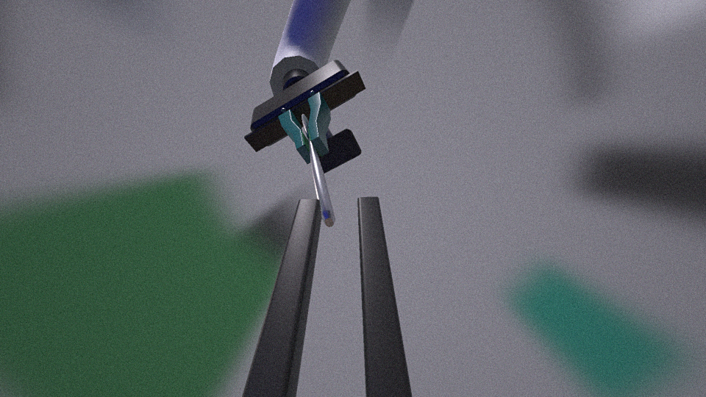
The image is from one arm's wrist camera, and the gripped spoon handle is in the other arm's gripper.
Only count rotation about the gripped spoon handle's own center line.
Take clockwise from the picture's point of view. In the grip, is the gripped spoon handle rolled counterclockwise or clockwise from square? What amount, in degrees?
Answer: 11° clockwise
